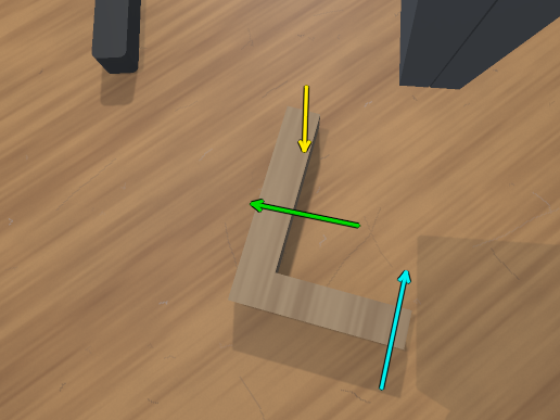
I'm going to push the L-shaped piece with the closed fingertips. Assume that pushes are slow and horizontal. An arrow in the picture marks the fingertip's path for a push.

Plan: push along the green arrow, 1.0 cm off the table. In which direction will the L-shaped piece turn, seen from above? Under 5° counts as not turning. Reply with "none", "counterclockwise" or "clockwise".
counterclockwise
